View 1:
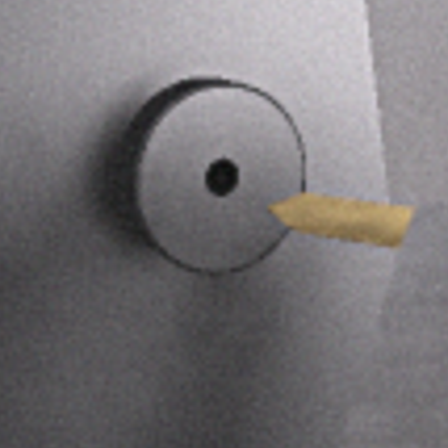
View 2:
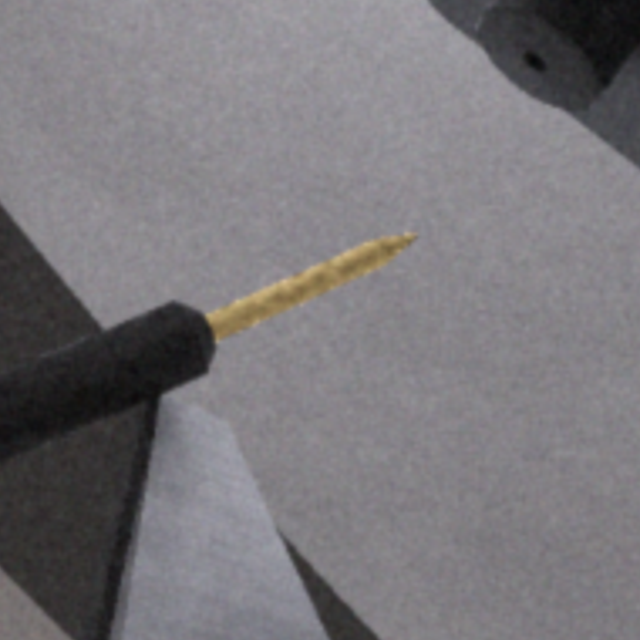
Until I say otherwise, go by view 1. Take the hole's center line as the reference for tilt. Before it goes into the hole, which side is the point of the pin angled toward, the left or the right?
It's angled toward the left.

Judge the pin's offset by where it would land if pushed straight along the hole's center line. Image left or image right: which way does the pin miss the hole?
Image left
